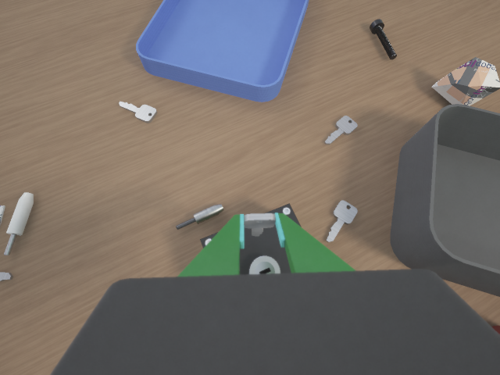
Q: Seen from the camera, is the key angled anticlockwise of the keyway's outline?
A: No

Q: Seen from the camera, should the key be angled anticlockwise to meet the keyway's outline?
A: Yes

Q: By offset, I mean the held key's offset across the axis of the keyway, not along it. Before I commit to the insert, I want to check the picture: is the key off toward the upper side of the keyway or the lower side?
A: It's off toward the upper side in the picture.

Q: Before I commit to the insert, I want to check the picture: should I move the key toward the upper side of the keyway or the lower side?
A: Move it toward the lower side in the picture.

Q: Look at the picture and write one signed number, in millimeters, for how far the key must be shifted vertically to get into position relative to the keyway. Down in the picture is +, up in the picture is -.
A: +24 mm

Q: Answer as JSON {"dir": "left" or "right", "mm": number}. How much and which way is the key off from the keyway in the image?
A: {"dir": "left", "mm": 6}

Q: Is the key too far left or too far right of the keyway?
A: left

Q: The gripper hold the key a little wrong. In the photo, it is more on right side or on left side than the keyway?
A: Left side
